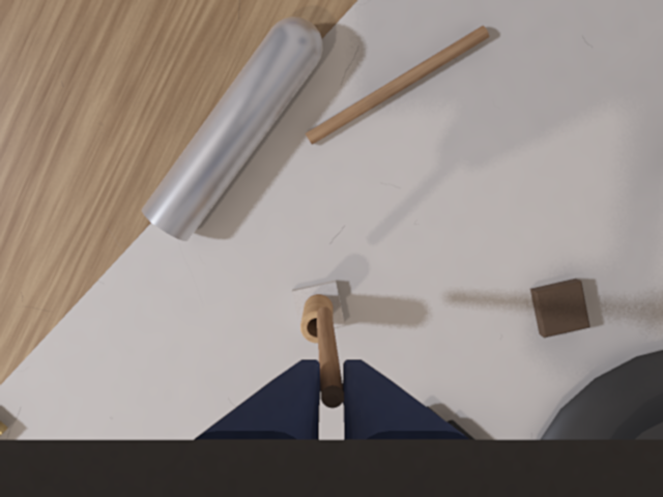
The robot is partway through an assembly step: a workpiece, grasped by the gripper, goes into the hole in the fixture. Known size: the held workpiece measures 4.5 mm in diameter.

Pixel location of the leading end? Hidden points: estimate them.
(324, 314)
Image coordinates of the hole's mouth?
(316, 327)
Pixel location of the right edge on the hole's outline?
(326, 327)
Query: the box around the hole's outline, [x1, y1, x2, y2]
[306, 317, 326, 337]
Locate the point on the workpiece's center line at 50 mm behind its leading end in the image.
(329, 367)
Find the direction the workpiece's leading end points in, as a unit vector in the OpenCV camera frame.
[-0.03, -0.13, 0.99]
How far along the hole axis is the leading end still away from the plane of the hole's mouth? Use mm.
Hard to tell when looking along the axis: about 0 to 13 mm. A side view would help.
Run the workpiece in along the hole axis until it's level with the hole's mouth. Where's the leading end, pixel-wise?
(324, 307)
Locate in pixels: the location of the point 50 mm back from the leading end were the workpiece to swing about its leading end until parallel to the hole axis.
(321, 368)
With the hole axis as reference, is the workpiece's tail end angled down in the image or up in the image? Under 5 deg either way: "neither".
neither
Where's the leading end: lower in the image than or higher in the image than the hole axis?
Higher
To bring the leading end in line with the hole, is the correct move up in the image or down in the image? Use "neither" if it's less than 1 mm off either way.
Down
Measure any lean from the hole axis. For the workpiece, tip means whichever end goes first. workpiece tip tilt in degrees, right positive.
-2
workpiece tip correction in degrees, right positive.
2
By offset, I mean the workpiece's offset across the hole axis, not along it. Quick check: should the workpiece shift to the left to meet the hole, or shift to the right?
It should shift to the left.
